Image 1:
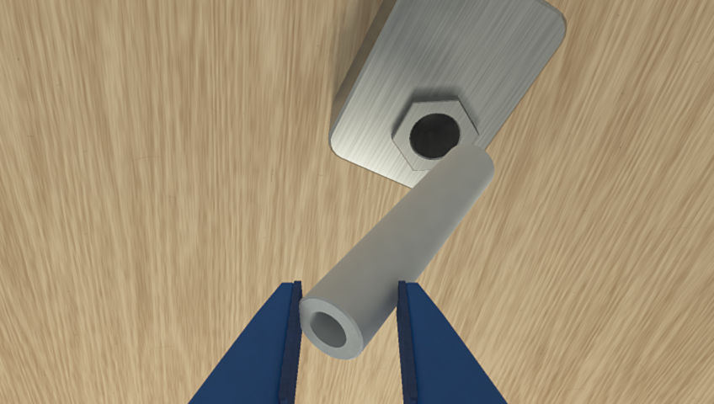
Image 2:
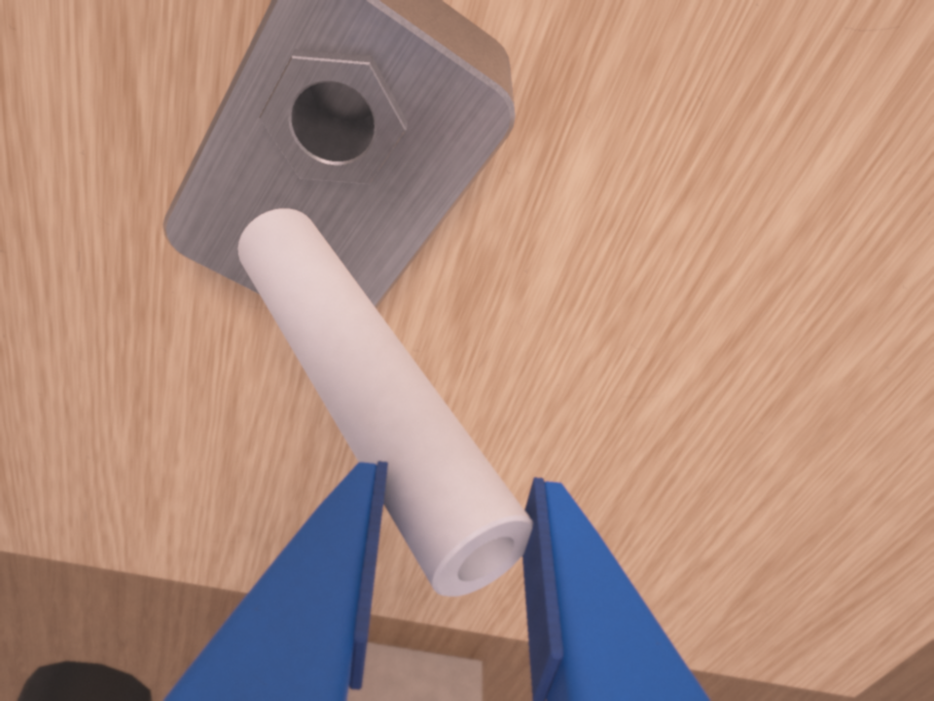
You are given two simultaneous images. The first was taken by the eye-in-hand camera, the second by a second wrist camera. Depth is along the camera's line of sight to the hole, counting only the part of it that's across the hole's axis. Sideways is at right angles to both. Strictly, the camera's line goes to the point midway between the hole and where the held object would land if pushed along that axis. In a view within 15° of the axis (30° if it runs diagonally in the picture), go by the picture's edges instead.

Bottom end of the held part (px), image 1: (469, 167)
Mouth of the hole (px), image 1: (435, 137)
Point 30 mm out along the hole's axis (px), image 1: (445, 172)
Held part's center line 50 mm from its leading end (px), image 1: (403, 242)
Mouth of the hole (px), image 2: (332, 124)
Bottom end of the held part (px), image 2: (278, 244)
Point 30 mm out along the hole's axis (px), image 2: (313, 180)
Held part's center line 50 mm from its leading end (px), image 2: (378, 395)
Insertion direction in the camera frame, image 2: [0.01, -0.64, 0.77]
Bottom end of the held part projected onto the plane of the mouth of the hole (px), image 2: (311, 156)
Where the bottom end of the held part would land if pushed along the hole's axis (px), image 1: (449, 116)
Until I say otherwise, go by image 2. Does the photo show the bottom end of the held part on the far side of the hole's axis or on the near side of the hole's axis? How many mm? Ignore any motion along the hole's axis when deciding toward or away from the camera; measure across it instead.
Far side, 10.6 mm
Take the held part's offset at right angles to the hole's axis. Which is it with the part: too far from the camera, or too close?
Too far from the camera, 10.6 mm.
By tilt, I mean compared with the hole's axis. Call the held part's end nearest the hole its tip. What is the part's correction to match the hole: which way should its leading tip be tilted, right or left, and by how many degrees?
Right, 30 degrees
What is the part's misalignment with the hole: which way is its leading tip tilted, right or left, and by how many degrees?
Left, 30 degrees
